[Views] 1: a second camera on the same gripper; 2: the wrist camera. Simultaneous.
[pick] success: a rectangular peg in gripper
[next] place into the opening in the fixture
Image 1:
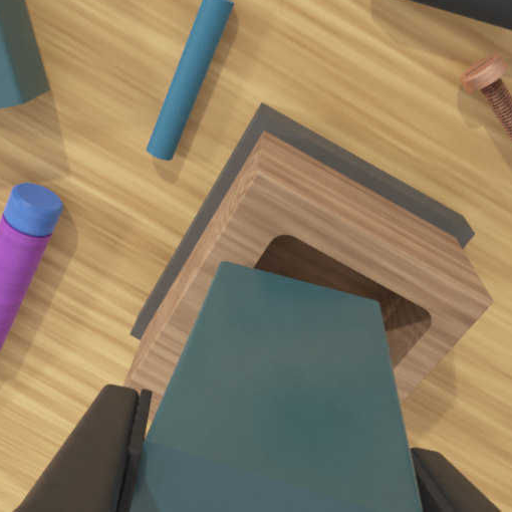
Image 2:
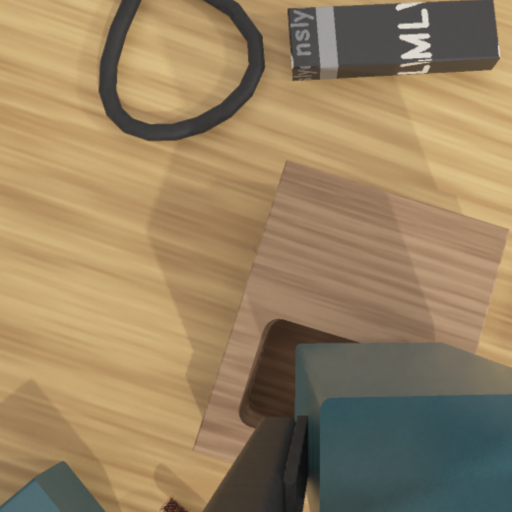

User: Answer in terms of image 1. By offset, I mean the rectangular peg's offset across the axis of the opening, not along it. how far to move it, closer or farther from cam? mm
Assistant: farther, 1.5 mm
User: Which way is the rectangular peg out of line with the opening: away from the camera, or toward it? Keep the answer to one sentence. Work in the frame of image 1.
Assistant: It is out of line toward the camera.
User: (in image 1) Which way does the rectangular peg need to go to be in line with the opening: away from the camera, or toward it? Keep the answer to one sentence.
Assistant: It needs to go away from the camera.
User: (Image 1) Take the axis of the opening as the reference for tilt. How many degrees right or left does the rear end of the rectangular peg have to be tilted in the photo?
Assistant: 2° right.
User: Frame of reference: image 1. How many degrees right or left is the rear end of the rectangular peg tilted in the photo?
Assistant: 2° left.
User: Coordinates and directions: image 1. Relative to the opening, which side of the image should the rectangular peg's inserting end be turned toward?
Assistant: Left
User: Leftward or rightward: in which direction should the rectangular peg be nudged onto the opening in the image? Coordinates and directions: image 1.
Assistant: Rightward
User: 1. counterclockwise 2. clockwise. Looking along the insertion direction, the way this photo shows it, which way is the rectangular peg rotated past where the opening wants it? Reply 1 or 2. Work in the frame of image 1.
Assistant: 1
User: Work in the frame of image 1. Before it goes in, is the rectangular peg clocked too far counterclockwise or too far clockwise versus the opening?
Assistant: counterclockwise
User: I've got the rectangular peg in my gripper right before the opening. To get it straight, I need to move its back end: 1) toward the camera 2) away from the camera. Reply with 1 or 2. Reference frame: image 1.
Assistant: 2
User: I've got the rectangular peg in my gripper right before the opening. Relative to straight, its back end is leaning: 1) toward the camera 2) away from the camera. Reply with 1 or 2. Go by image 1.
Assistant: 1
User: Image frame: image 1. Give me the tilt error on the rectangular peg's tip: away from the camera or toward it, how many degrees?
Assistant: Away from the camera, 5°
